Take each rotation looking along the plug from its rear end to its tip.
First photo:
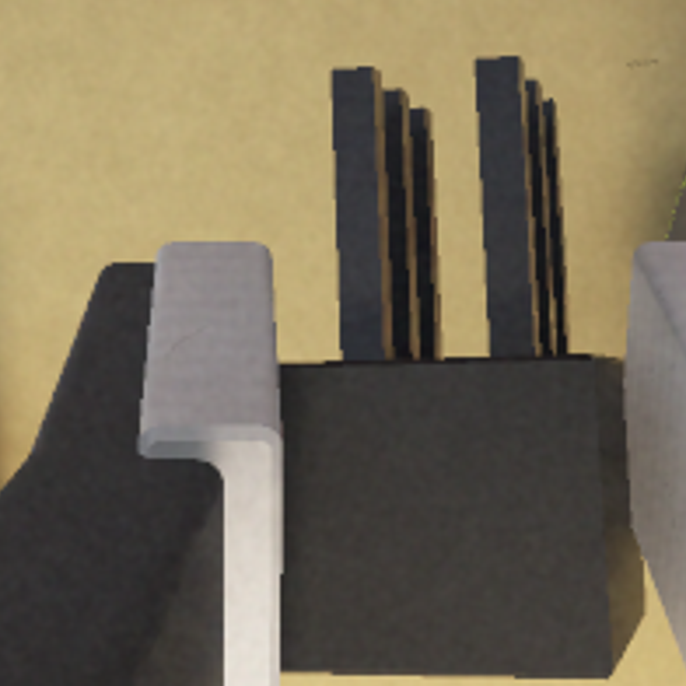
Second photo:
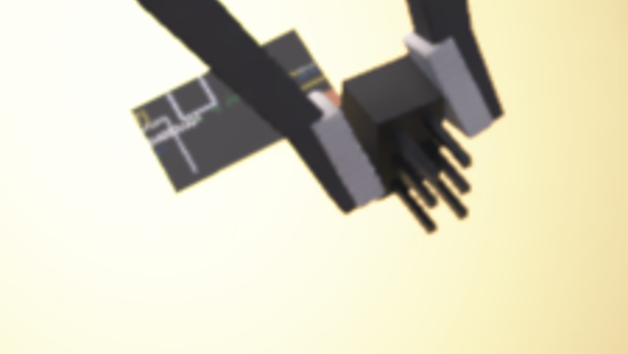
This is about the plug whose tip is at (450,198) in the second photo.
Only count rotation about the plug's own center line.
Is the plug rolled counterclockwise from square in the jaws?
yes
